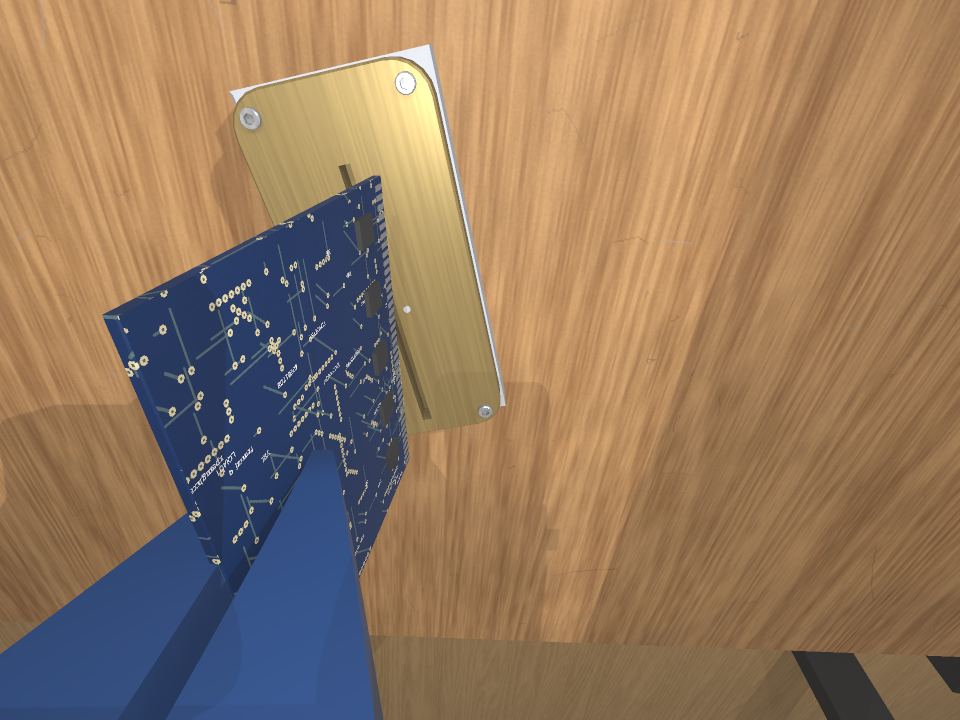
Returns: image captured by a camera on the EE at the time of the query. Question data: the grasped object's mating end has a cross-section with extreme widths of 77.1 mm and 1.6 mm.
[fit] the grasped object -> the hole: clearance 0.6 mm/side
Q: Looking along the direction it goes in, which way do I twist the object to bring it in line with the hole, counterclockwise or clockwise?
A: Twist it 11° counterclockwise.

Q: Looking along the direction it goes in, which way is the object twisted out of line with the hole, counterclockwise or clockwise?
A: It's twisted 11° clockwise out of line.

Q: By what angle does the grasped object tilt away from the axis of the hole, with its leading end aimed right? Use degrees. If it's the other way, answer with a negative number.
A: +10

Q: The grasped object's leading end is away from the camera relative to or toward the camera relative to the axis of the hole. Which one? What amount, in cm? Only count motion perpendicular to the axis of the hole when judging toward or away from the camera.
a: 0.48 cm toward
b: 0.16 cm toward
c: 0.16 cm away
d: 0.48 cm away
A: b

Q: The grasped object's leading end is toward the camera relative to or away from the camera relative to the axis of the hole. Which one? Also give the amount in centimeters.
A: 0.16 cm toward

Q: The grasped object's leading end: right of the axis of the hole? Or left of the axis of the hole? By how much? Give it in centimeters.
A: 0.26 cm right

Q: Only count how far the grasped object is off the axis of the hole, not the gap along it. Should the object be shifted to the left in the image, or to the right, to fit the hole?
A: It should be shifted to the left.
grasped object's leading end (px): [394, 339]
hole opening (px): [392, 311]
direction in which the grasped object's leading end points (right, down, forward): [0.16, -0.50, 0.85]

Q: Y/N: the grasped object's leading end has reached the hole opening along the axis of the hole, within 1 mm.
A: no
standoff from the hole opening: 1.64 cm
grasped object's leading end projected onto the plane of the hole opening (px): [402, 309]
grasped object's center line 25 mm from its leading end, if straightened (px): [377, 400]
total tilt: 10 degrees
